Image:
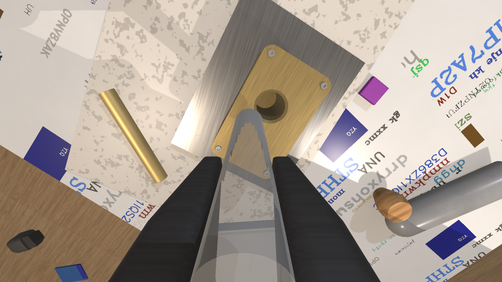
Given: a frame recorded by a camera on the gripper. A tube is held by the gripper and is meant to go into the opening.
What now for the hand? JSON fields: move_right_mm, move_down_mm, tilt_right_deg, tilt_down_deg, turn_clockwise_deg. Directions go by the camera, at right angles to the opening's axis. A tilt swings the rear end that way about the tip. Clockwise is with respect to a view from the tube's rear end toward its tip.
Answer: {"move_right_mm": 15.0, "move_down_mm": -7.2, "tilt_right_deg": 1, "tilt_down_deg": -1, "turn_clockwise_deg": 0}
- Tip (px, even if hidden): (248, 121)
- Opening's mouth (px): (271, 106)
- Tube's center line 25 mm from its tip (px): (248, 133)
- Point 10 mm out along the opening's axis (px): (272, 109)
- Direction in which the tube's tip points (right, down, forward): [0.00, -0.33, 0.94]
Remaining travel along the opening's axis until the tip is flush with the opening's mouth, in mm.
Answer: Unclear when looking along the axis: roughly 1 to 17 mm. A side view would help.
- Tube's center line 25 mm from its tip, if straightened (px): (249, 132)
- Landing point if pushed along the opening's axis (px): (248, 117)
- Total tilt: 1.2°
